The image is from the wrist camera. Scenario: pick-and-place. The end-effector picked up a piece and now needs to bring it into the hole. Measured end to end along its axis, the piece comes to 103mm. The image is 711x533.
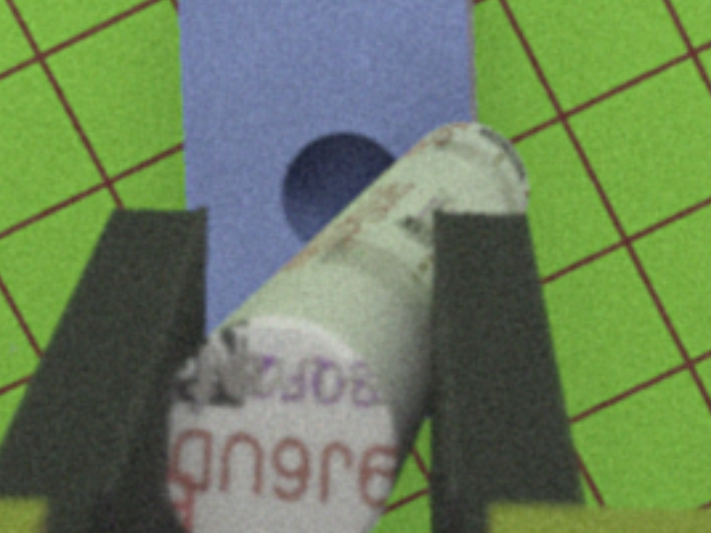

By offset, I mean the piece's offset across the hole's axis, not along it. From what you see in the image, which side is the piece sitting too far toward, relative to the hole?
The right

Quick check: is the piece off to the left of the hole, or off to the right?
It's off to the right.

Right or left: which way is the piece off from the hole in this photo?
It's off to the right.

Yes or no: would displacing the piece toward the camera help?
No

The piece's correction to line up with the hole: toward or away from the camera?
Away

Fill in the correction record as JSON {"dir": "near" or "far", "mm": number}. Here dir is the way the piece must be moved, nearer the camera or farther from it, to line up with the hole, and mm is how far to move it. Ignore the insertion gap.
{"dir": "far", "mm": 4.3}

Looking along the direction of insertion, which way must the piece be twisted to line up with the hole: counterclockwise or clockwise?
counterclockwise

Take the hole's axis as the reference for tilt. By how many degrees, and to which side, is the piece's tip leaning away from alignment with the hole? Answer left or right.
10 degrees, right

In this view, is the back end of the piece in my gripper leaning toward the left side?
Yes

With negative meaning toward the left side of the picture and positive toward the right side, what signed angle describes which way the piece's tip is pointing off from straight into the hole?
+10°

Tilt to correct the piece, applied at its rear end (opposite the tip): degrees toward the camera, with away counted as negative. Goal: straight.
-11°
